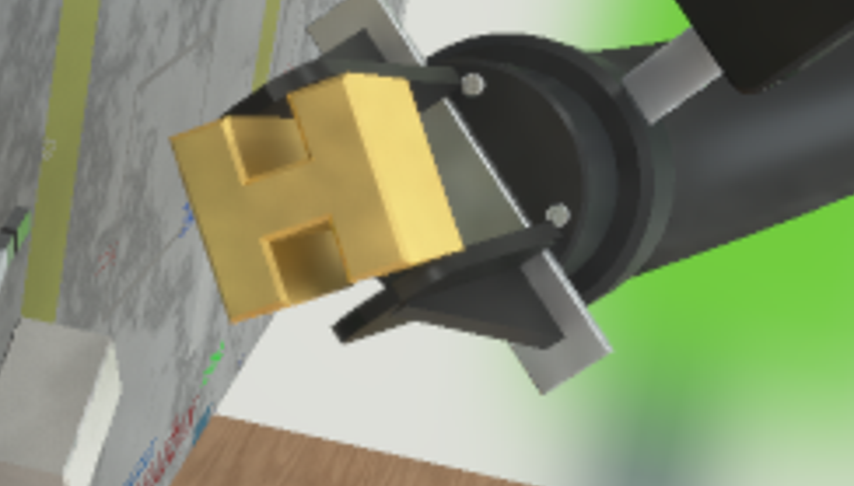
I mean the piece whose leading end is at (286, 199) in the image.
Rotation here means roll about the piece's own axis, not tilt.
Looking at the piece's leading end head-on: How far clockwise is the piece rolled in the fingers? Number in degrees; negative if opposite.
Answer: 15

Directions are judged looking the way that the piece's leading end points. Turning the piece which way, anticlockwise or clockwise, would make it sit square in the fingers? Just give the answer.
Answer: Clockwise
